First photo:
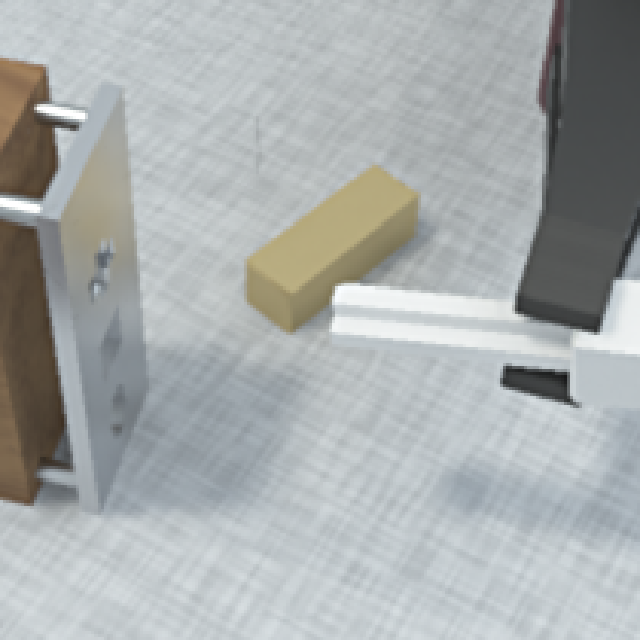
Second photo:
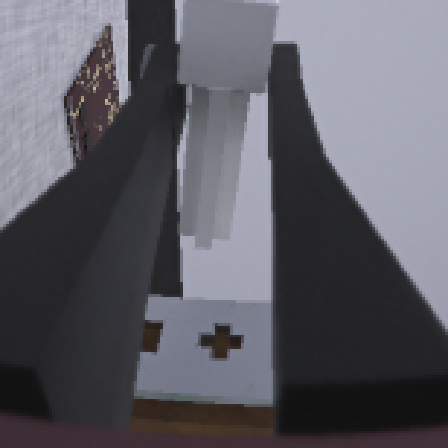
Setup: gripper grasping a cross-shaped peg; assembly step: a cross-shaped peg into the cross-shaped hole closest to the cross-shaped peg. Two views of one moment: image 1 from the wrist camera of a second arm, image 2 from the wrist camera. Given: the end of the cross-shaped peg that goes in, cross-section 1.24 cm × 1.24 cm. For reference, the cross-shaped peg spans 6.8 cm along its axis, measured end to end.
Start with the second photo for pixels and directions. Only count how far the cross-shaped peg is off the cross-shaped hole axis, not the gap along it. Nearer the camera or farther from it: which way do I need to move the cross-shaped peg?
Farther from it.
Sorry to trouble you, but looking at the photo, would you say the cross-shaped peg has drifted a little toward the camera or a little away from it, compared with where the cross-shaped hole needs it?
toward
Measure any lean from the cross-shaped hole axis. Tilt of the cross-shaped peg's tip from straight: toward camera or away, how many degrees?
Away, 2°
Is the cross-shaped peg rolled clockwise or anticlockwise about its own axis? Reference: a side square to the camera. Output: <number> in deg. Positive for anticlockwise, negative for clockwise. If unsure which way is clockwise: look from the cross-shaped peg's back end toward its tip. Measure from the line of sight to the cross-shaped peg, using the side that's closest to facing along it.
0
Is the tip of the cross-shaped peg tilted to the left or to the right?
The tip is tilted to the left.
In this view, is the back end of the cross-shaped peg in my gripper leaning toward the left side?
No
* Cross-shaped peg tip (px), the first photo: (338, 314)
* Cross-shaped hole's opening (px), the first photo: (102, 269)
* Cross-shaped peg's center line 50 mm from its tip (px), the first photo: (591, 341)
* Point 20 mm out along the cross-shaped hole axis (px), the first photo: (198, 288)
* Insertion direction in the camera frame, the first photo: [-0.97, -0.19, 0.12]
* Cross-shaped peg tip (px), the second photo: (204, 231)
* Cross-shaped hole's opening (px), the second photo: (220, 341)
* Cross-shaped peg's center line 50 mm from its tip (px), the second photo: (224, 57)
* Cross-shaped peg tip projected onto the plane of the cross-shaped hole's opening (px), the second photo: (214, 345)
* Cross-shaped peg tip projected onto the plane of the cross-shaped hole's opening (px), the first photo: (105, 267)
